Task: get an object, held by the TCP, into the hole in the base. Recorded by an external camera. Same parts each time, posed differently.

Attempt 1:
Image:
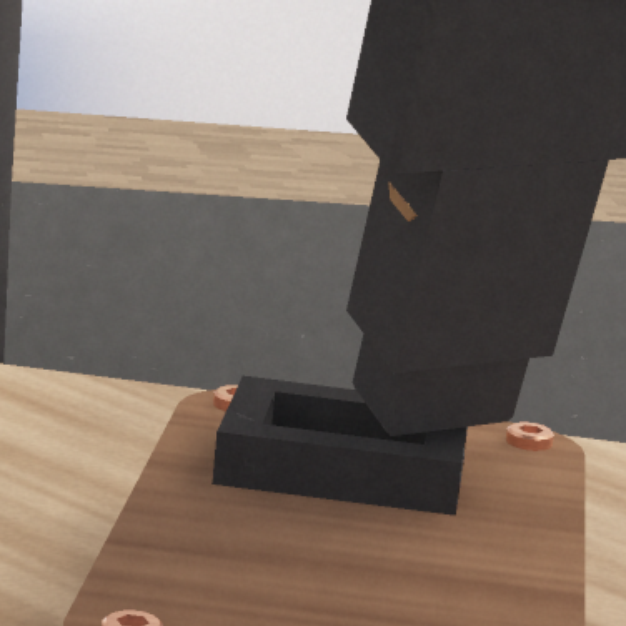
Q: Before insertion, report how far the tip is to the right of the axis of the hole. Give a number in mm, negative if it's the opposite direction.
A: 7.4
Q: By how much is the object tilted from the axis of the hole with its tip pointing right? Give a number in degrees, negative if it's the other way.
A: -6
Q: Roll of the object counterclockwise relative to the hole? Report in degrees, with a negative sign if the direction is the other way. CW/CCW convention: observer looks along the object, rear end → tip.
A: 33
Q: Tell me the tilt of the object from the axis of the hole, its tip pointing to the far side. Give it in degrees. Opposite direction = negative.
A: 16
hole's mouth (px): (348, 417)

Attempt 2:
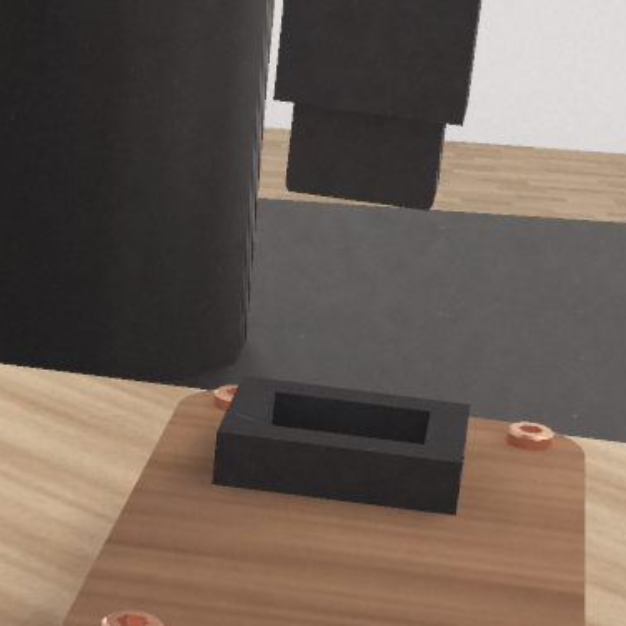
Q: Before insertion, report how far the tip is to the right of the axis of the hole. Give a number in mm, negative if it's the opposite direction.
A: -0.9
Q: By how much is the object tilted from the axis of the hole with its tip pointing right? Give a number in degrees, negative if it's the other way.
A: -1
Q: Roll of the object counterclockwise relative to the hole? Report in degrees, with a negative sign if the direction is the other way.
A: 0
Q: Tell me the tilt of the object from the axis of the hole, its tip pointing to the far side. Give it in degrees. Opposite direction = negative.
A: 1
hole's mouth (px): (348, 417)

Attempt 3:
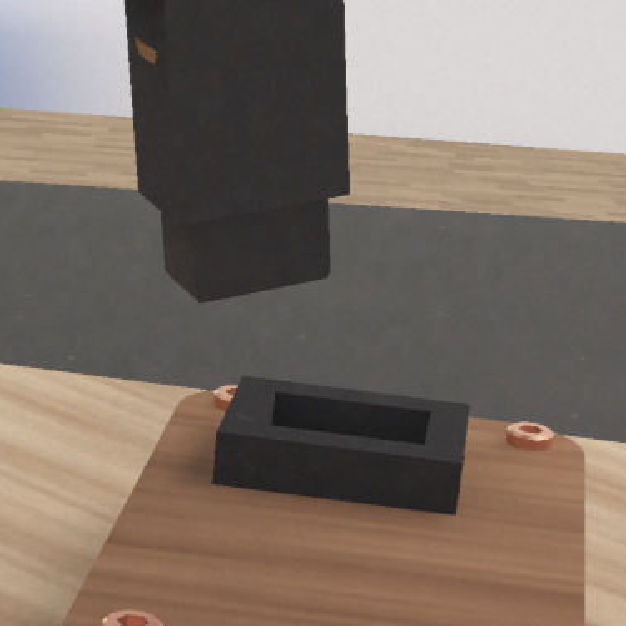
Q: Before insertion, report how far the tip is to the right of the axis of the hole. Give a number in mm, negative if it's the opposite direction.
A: -10.2
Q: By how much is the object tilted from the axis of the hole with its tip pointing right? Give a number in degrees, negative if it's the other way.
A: 7
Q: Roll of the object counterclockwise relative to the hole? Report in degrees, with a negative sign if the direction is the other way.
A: 31
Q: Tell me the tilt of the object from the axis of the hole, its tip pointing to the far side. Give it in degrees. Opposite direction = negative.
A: 6
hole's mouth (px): (348, 417)

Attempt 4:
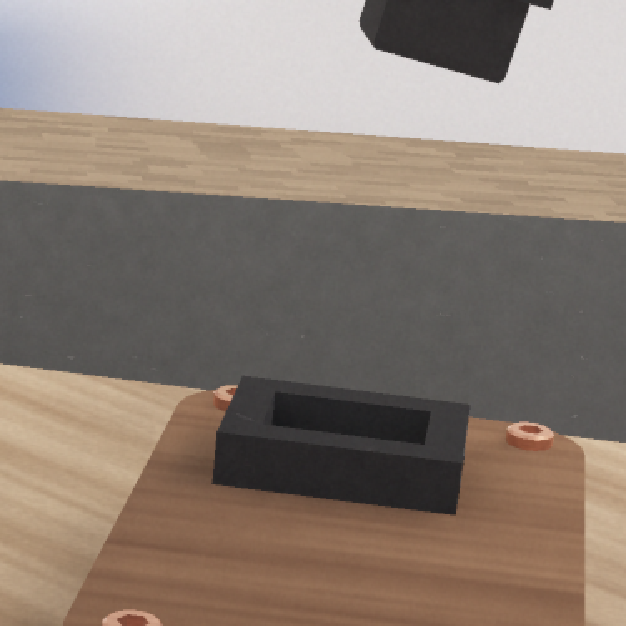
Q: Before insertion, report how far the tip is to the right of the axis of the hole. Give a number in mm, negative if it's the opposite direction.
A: 3.8
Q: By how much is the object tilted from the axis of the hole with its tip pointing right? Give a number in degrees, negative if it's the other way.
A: -12
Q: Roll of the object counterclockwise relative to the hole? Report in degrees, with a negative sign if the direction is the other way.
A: 16
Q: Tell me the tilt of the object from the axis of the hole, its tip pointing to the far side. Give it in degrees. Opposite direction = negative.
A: 1
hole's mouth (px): (348, 417)

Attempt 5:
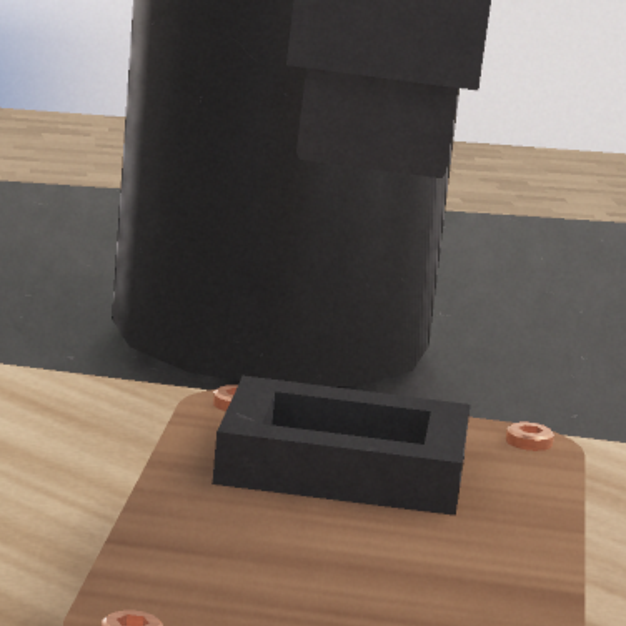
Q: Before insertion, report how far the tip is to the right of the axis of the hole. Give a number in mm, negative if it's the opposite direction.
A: -0.3
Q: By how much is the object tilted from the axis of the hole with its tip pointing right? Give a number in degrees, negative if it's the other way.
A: -1
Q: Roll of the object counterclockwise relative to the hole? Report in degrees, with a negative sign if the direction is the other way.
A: 4
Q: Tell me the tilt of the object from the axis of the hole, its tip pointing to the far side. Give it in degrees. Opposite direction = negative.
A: -2
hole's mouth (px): (348, 417)

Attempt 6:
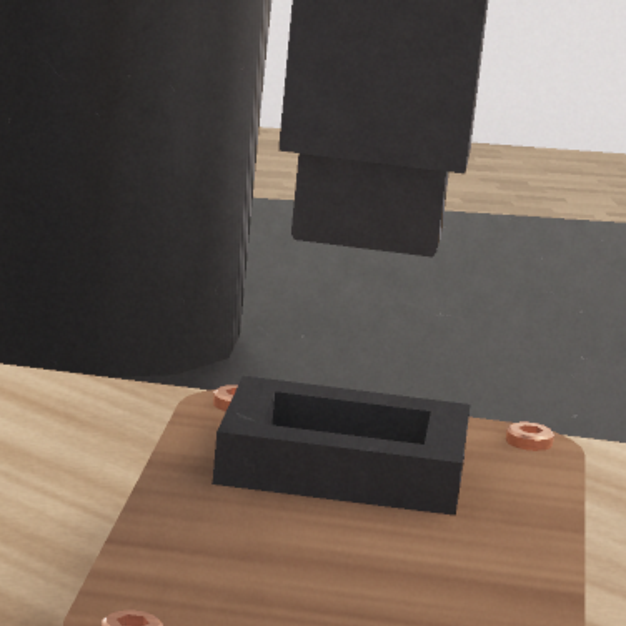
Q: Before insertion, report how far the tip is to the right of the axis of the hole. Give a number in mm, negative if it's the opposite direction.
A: 0.0
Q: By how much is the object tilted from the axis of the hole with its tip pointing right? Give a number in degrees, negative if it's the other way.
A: 0
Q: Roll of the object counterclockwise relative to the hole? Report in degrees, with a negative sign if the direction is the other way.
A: 0
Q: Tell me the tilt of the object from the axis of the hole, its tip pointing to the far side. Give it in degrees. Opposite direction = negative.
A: 0
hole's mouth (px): (348, 417)

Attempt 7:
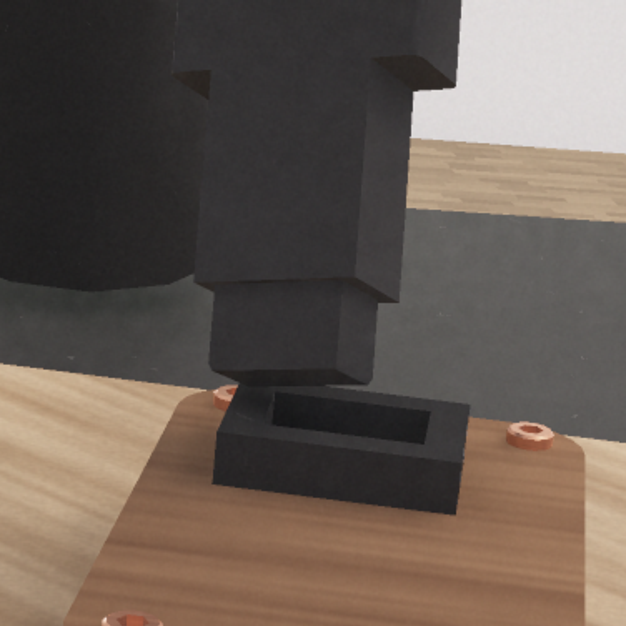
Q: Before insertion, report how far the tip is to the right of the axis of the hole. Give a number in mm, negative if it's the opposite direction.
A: -5.6
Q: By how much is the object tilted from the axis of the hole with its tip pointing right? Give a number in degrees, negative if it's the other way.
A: 2
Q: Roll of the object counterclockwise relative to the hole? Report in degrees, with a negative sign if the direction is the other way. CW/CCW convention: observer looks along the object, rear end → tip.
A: -22
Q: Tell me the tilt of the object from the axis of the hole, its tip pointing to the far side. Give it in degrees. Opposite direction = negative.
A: -29
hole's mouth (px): (348, 417)

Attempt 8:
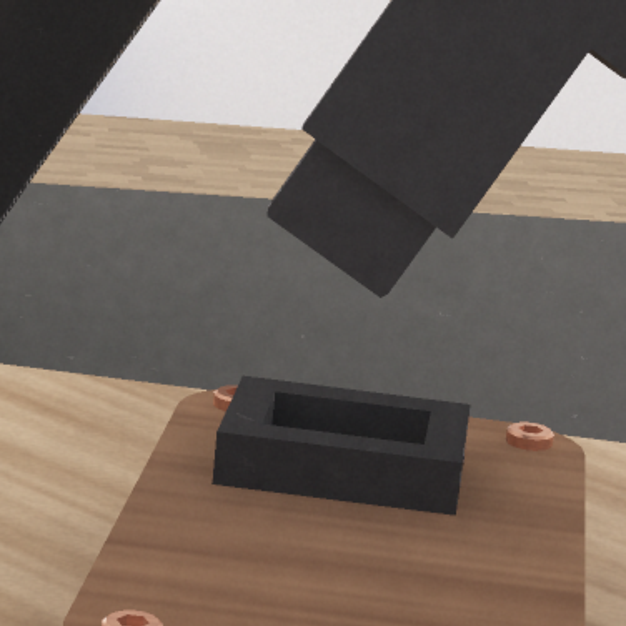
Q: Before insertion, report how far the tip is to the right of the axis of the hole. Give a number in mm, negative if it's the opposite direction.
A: -3.7
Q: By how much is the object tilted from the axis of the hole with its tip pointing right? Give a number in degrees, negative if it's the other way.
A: -30
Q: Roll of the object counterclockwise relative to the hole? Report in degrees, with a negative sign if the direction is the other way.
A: 2
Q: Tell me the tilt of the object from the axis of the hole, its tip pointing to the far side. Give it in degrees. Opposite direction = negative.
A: -9
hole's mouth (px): (348, 417)
